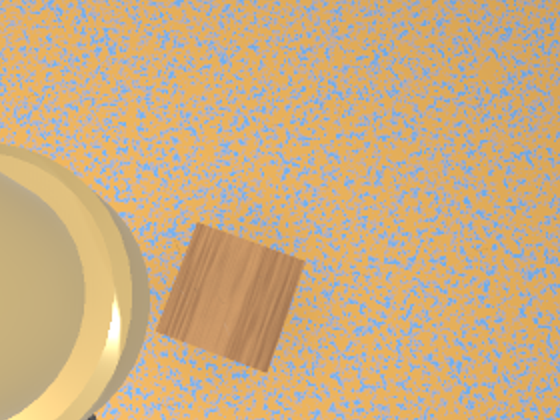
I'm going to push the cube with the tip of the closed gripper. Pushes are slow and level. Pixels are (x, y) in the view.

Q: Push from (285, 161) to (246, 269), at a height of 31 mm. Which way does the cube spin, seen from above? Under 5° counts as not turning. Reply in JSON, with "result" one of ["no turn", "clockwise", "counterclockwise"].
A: {"result": "no turn"}
